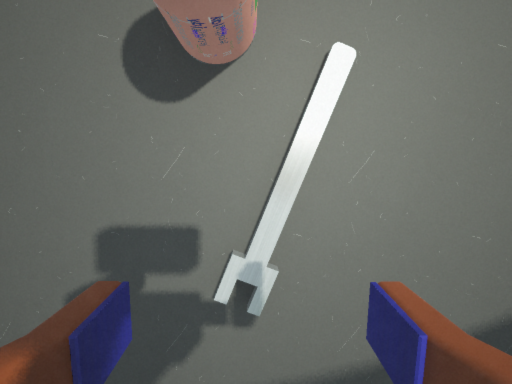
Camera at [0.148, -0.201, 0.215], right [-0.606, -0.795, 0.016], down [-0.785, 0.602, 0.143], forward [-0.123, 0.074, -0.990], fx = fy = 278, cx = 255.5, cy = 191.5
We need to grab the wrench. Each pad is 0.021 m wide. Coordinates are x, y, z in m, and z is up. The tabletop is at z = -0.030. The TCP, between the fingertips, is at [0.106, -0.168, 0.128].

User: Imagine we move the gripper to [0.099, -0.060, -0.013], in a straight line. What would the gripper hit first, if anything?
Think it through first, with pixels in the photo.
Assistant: Path of the gripper's tip: [250, 310] to [157, 296]
Height above the table: 0.158 m to 0.017 m
Nothing is in the way.
Answer: Nothing

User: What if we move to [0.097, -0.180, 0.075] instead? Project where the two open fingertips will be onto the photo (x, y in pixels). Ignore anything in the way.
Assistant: [202, 253] and [354, 254]

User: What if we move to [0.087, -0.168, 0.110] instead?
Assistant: [179, 319] and [375, 319]

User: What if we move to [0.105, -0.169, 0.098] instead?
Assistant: [162, 274] and [342, 274]
